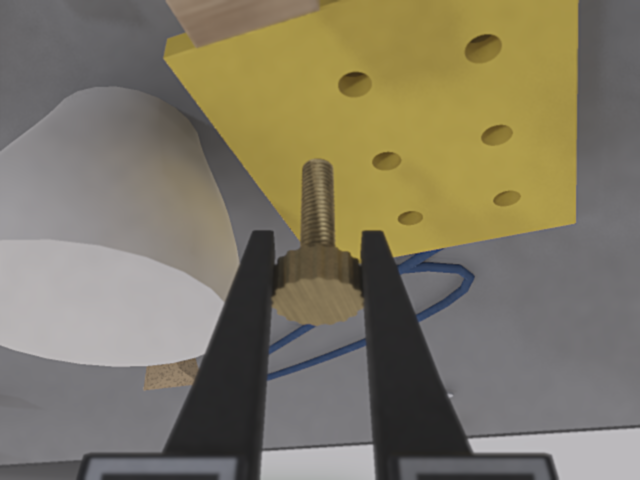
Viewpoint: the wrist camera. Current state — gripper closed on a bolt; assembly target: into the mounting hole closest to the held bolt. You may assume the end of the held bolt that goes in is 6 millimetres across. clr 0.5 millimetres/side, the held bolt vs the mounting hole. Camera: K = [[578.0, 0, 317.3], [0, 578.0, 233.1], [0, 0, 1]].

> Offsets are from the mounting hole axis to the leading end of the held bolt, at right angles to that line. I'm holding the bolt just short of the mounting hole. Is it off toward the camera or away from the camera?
It's off toward the camera.
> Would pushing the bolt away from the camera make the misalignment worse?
No
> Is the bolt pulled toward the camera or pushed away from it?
pulled
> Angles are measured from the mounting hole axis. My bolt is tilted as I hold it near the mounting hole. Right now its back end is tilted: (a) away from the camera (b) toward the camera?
b
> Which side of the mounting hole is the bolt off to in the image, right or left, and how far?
Left, 7.7 mm
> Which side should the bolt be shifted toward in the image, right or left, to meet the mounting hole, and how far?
Right, 7.7 mm
